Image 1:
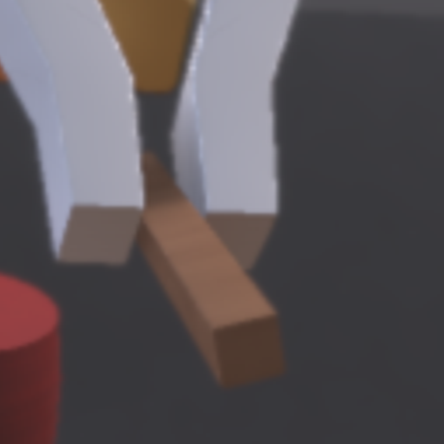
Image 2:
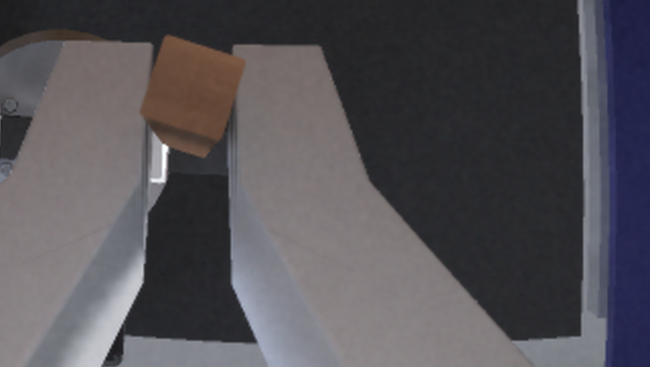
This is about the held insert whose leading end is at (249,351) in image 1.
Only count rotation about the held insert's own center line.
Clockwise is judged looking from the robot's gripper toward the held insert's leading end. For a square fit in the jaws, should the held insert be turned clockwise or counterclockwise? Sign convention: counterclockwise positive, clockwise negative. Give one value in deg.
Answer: 17
